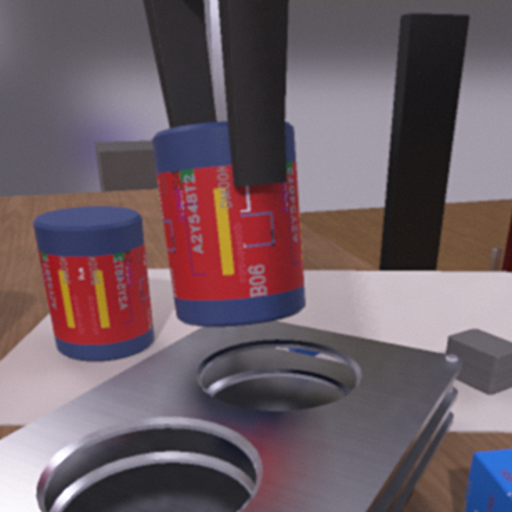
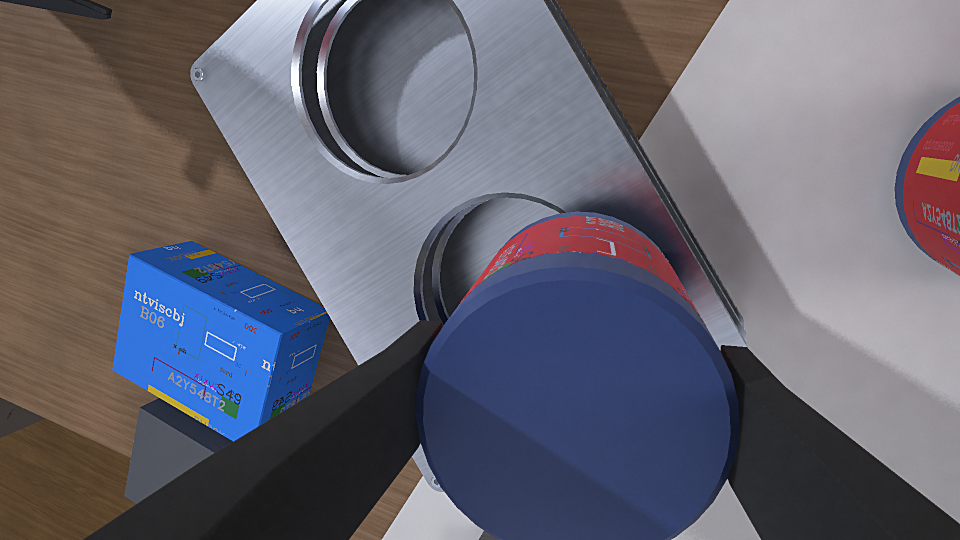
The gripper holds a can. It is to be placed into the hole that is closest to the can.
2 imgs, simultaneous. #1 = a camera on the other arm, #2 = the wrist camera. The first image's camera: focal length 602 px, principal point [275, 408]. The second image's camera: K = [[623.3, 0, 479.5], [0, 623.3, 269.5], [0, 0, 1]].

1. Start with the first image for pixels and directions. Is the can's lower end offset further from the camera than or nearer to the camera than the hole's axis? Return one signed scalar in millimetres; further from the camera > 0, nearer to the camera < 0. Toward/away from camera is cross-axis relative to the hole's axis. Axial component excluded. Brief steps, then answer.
The first image: leading end at [241, 313], hole at [278, 370]
The second image: leading end at [578, 308], hole at [508, 297]
Let g be the gap along the axis, d the offset away from the first image's camera, and s the offset to the right in the first image
s ≈ -17.2 mm
In the first image it looks 27.5 mm out along the axis: 0.9 g + 0.43 d + 0.01 s = 27.5
In the second image it looks 16.5 mm across the axis (down is positive): 0.93 d + 0.36 s = 16.5
Solving: g = 19.1 mm, d = 24.4 mm
=> 24.4

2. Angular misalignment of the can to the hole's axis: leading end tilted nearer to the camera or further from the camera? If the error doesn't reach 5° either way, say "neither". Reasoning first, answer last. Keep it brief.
If it were straight, the can would be seen about 70° from end-on
It's seen about 80° from end-on
Its tail end leans 80 - 70 = 10° further from the camera, so its leading end points nearer to the camera
=> Nearer

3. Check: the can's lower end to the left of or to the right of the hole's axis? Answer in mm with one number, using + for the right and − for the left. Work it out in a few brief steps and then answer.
Leading end at [241, 313], hole at [278, 370]
Gap along the axis ≈ 19.2 mm
Pushed straight in, it lands at [242, 350]
Its miss has a component of 35.8 px to the left
Scale that way ≈ 2.08 px/mm
Offset = 35.8 / 2.08 = 17.2 mm
=> -17.2

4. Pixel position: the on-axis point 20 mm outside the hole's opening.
[279, 330]

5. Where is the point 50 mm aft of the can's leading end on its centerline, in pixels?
[230, 204]

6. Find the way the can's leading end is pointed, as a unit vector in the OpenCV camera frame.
[0.08, 0.94, 0.33]

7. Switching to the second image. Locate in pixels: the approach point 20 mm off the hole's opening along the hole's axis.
[489, 312]

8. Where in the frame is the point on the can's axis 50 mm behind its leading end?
[574, 366]

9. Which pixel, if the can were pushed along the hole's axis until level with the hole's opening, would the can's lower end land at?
[589, 294]
